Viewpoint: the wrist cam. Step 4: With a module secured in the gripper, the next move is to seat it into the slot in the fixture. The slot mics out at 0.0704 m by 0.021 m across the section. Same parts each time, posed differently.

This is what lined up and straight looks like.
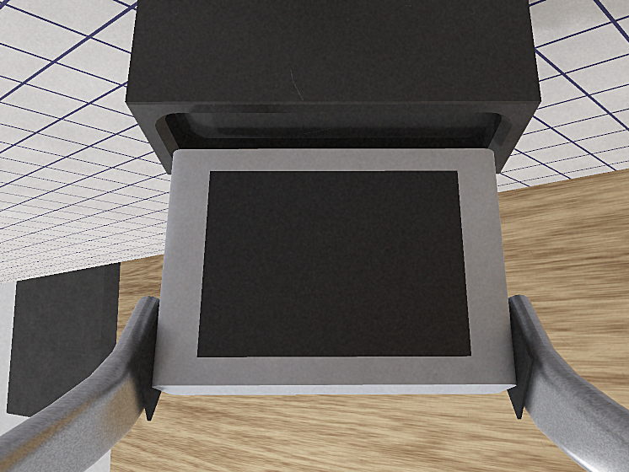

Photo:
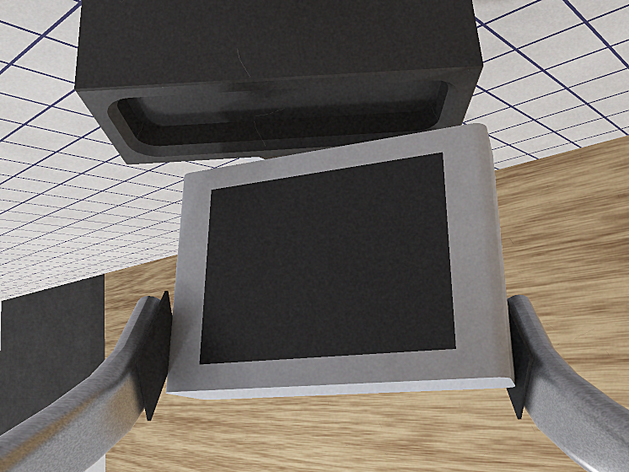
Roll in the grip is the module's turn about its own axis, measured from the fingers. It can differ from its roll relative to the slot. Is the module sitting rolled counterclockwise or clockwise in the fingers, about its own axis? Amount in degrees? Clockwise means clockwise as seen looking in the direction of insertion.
20° counterclockwise
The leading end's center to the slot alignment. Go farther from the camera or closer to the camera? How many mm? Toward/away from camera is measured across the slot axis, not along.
0 mm
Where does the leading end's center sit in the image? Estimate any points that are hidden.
x=333, y=167
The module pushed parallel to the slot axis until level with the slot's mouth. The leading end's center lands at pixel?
x=329, y=118
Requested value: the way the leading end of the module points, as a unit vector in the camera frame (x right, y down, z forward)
[0.00, -0.95, 0.32]

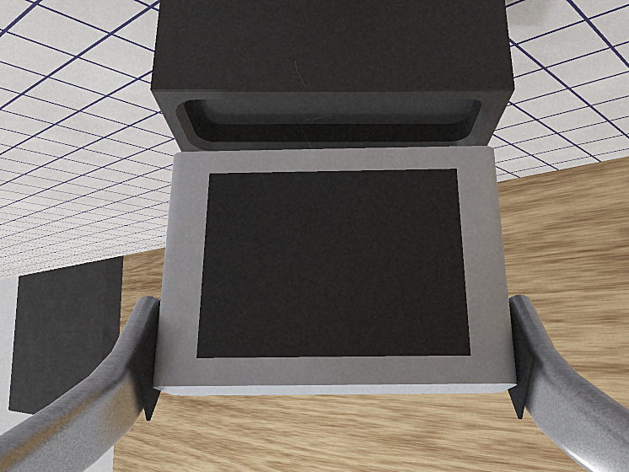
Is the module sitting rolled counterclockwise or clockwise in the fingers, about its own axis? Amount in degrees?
2° counterclockwise
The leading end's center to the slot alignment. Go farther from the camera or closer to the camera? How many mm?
14 mm farther
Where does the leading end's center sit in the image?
x=333, y=167
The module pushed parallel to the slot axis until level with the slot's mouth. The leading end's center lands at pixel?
x=333, y=96
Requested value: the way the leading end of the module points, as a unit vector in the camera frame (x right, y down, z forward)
[0.00, -0.95, 0.32]

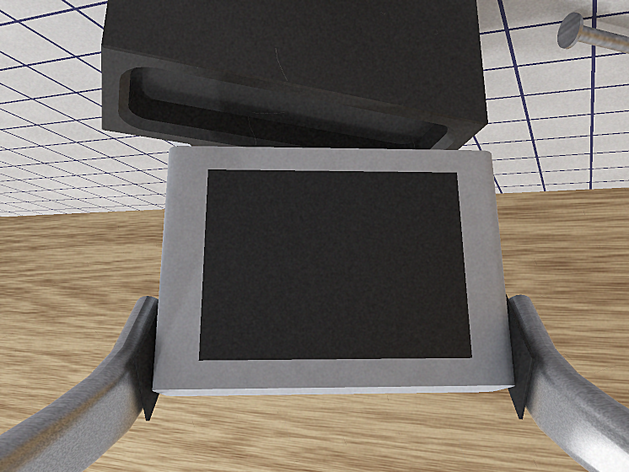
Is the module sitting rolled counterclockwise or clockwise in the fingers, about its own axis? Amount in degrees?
4° clockwise
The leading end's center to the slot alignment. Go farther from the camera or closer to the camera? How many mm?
3 mm farther
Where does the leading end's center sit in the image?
x=331, y=165
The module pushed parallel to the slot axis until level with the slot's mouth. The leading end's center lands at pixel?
x=331, y=121
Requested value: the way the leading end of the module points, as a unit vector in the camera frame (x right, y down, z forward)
[-0.02, -0.96, 0.29]

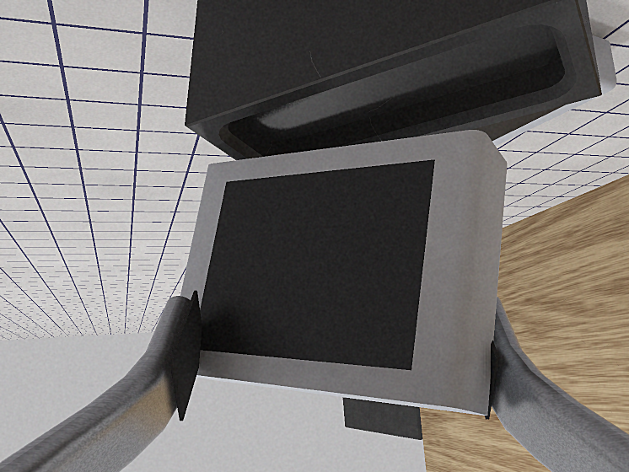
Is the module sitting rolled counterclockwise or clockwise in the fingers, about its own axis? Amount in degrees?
32° counterclockwise
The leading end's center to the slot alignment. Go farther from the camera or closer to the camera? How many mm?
5 mm closer
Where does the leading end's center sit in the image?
x=343, y=165
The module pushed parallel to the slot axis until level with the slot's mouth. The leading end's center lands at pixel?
x=343, y=126
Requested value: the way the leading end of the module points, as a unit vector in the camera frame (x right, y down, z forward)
[0.14, -0.96, 0.26]

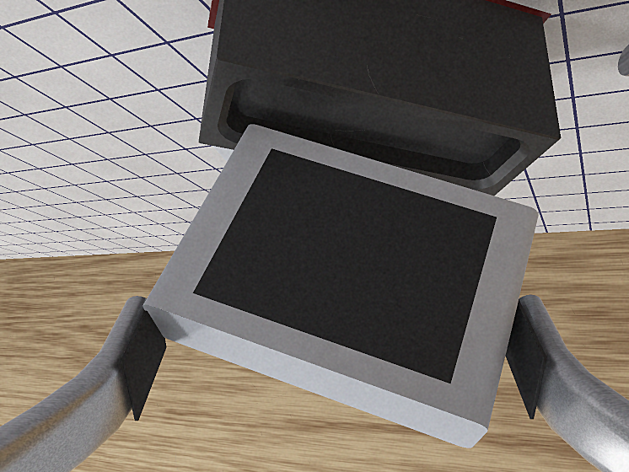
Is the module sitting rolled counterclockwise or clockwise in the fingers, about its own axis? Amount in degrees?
1° clockwise
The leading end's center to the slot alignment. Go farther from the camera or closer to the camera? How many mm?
3 mm farther
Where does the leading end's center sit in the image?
x=384, y=187
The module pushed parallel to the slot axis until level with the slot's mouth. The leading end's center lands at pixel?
x=383, y=133
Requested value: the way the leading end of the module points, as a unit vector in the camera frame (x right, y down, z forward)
[0.34, -0.81, 0.48]

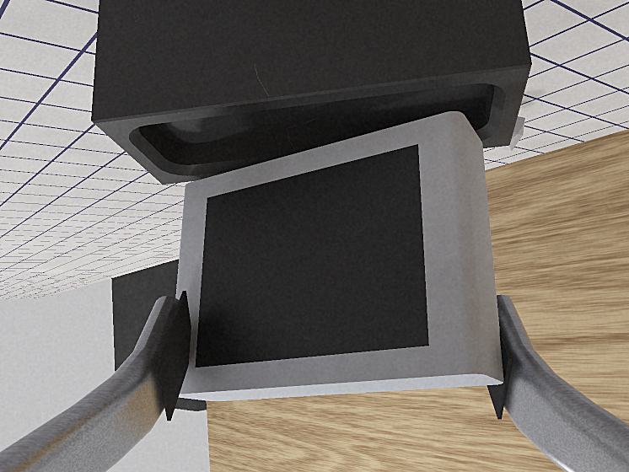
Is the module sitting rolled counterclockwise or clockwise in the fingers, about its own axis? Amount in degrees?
29° counterclockwise
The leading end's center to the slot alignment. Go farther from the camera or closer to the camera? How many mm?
8 mm closer
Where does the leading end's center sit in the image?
x=323, y=167
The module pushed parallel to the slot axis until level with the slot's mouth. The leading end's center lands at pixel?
x=322, y=152
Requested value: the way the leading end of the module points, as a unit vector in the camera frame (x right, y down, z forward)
[0.00, -0.95, 0.32]
